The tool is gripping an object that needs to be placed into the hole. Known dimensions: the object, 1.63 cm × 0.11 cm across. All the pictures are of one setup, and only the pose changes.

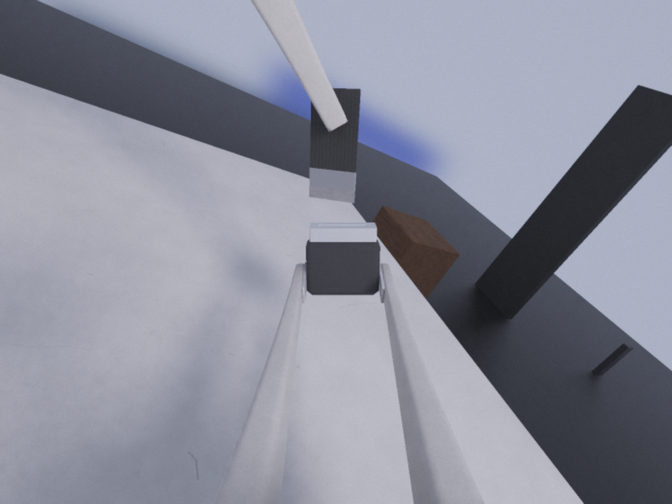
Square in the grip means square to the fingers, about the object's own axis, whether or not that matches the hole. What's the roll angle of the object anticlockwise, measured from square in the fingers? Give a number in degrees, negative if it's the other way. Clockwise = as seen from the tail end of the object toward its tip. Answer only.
-22.9
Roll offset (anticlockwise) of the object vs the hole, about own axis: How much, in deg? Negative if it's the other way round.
-23.0
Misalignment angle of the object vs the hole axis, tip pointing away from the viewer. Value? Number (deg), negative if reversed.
3.2

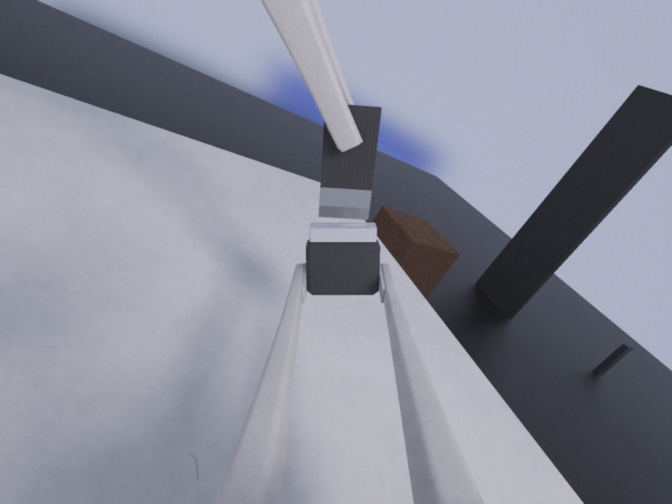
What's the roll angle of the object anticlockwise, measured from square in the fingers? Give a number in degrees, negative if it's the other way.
15.9
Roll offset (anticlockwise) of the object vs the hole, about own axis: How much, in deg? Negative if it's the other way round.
2.5
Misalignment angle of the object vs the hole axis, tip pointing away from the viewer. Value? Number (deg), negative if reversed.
9.5
